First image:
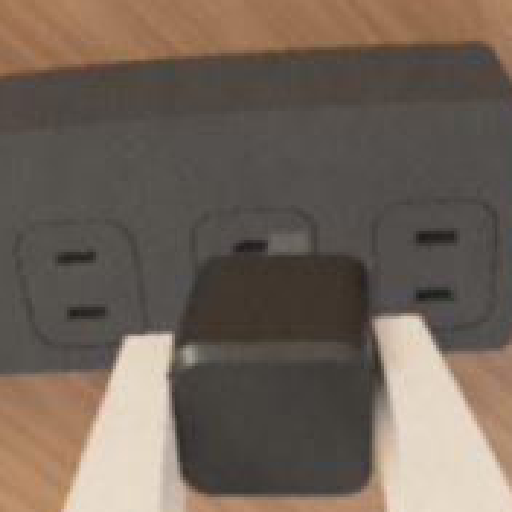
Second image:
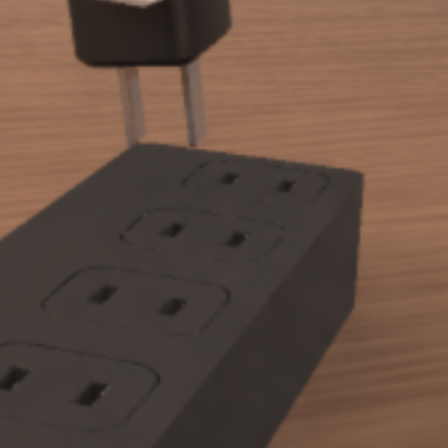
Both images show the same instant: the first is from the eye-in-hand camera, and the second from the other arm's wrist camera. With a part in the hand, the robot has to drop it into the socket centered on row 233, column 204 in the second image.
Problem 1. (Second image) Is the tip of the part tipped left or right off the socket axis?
right
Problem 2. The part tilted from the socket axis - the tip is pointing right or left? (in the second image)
right
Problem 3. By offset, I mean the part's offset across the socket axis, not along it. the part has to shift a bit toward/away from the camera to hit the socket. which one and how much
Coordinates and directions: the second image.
toward, 9.6 mm
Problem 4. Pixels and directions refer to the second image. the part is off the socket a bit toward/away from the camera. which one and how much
away, 9.6 mm
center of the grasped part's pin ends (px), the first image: [290, 270]
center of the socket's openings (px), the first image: [257, 276]
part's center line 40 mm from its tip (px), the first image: [275, 395]
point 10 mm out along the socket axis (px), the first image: [257, 305]
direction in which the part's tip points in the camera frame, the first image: [0.13, -0.53, 0.84]
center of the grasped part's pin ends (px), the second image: [167, 141]
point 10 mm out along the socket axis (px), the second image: [205, 183]
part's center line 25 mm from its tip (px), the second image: [152, 14]
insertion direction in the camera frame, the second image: [-0.04, 0.93, 0.36]
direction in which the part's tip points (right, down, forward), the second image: [0.10, 0.92, 0.38]
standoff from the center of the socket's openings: 15.1 mm
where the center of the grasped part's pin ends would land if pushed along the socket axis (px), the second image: [165, 215]
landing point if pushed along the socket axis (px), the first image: [289, 227]
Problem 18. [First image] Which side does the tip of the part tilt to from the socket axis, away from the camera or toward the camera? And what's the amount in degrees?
away, 6.8 degrees
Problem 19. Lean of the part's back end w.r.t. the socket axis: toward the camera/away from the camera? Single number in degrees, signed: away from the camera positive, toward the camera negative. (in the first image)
-6.8
